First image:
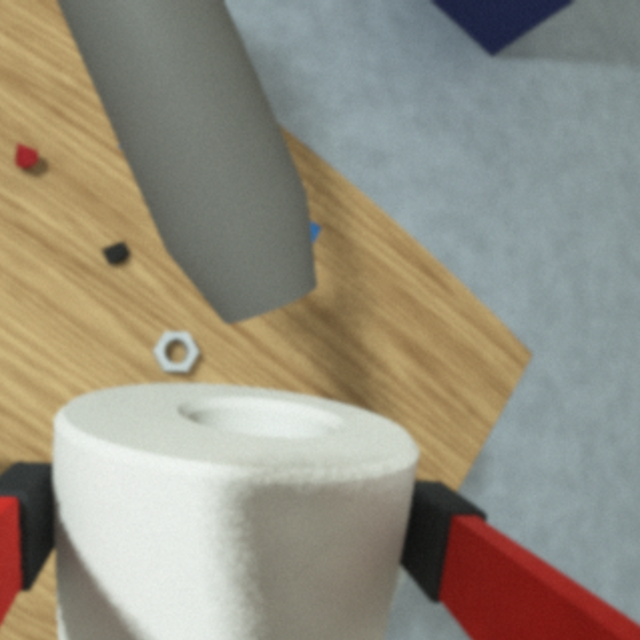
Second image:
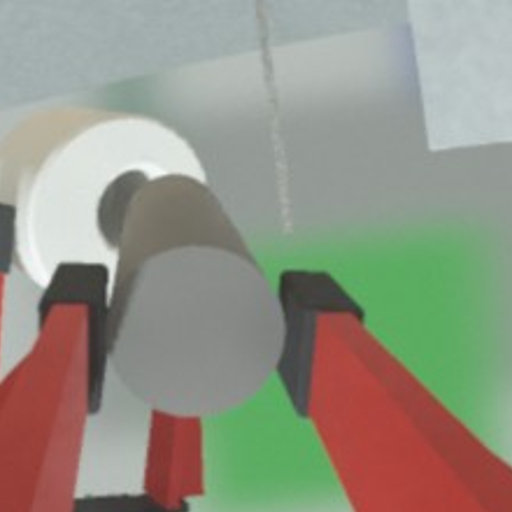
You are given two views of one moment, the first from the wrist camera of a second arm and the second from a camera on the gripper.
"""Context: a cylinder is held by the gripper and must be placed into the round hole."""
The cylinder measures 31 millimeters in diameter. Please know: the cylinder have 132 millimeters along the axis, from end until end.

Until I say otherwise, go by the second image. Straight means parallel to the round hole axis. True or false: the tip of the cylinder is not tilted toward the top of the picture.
False

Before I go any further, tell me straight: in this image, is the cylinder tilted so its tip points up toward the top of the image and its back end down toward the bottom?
Yes

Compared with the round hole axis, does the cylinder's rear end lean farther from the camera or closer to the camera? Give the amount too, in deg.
closer, 28 deg

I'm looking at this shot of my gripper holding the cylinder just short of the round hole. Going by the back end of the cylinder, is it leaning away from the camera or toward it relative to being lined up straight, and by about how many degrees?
Toward the camera, 28°

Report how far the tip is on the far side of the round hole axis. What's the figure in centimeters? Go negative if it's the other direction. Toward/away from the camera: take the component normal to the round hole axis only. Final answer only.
-0.1

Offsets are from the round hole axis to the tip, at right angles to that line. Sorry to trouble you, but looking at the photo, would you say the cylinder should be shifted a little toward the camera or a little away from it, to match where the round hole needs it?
away

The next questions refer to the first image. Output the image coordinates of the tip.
(270, 303)

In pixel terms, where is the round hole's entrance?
(262, 414)

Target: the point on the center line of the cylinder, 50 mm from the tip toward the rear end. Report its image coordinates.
(177, 85)

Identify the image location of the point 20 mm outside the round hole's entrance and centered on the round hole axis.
(272, 320)

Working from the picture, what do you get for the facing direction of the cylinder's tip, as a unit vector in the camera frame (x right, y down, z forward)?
[0.37, 0.84, 0.40]

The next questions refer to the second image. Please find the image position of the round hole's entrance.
(139, 212)

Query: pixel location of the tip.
(172, 212)

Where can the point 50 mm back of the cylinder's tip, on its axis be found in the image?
(177, 241)

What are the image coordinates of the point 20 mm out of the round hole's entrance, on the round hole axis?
(166, 221)

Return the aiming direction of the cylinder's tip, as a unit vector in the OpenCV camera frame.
[-0.14, -0.24, 0.96]

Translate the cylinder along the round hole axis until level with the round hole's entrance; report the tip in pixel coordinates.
(140, 202)

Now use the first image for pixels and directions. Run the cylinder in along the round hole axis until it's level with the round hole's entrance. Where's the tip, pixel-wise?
(259, 411)

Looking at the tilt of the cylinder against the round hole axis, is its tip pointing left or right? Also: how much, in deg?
right, 28 deg

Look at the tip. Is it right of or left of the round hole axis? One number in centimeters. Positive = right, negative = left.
-0.1

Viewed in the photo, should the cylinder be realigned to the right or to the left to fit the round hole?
Right
